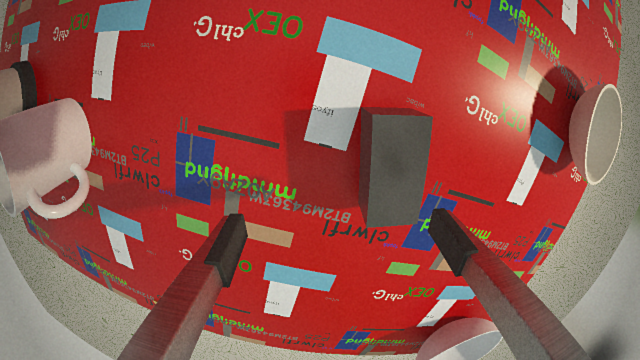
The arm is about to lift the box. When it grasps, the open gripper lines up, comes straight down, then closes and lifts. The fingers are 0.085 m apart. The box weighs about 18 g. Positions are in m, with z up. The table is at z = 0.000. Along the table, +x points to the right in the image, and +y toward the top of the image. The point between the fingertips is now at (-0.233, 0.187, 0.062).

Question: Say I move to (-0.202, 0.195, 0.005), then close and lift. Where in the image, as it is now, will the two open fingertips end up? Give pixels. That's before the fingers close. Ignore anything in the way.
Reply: (314, 163) and (437, 162)

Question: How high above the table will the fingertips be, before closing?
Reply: 0.005 m

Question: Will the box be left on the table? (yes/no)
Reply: no

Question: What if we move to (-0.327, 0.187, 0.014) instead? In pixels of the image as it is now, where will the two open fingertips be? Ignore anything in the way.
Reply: (147, 181) and (251, 179)

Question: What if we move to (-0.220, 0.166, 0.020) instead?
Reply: (286, 215) and (415, 211)

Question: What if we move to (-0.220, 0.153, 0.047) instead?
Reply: (284, 258) and (425, 251)

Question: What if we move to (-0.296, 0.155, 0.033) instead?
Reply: (179, 235) and (300, 239)

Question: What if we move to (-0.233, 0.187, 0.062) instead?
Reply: (246, 225) and (429, 220)

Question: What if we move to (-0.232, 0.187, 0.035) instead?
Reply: (259, 197) and (412, 194)

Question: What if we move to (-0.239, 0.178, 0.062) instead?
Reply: (236, 240) and (413, 236)

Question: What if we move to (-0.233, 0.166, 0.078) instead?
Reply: (246, 282) and (430, 275)
